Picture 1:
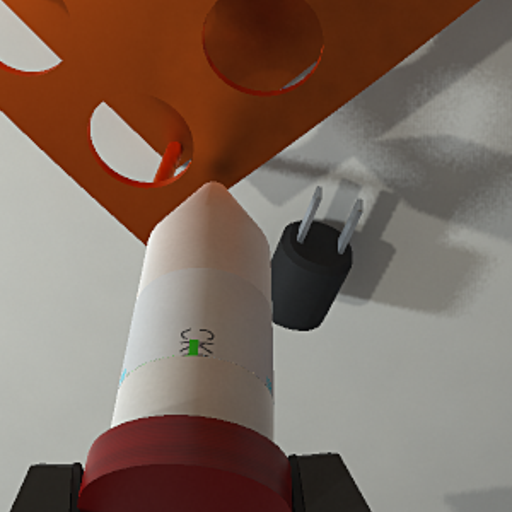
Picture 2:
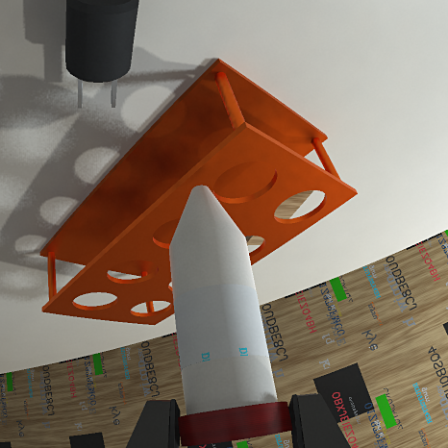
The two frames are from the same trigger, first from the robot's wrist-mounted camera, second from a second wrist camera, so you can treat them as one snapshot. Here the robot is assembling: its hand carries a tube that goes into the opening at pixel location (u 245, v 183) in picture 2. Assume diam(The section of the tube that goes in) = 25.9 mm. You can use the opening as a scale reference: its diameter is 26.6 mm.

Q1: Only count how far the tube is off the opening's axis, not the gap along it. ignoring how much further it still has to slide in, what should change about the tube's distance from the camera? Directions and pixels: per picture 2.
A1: make it farther

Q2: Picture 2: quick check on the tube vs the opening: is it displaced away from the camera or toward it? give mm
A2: toward the camera, 12 mm

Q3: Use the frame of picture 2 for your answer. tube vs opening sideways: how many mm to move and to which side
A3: 17 mm, right

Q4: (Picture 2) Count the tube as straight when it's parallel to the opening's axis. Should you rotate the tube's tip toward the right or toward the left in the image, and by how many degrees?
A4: Toward the left, 6°

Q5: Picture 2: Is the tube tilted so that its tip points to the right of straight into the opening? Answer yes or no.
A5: yes

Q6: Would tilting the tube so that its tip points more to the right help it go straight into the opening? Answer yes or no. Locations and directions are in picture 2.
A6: no
